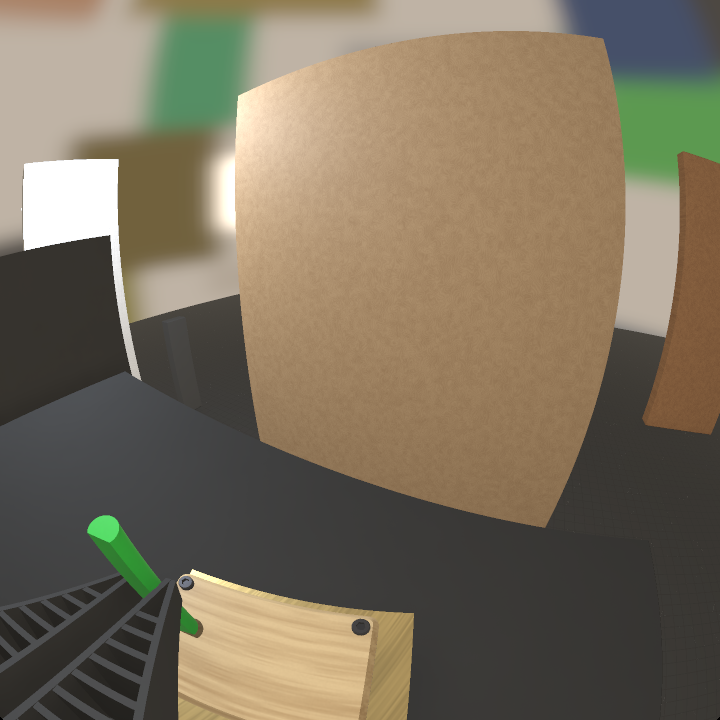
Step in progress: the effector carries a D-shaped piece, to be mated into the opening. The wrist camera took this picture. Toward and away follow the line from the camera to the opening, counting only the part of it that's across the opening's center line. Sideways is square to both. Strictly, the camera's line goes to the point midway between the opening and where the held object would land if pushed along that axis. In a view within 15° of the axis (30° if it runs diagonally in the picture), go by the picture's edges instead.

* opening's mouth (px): (191, 628)
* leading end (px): (186, 626)
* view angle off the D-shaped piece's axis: 27°
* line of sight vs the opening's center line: 31°
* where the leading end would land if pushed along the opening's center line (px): (191, 630)

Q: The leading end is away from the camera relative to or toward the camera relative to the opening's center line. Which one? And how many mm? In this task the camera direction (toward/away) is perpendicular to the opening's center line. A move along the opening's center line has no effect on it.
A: 0.6 mm toward

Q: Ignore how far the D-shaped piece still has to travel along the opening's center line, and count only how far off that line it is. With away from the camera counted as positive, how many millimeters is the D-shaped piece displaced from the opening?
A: -0.6 mm

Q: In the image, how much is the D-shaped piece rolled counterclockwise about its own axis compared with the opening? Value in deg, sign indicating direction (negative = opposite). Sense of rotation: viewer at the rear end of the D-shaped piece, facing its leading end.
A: 8

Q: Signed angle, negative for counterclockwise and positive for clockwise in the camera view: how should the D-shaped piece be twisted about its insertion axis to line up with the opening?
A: 8°

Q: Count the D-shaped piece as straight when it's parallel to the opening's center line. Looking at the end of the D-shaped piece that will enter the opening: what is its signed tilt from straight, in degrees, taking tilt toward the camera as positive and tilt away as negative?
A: -5°
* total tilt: 5°
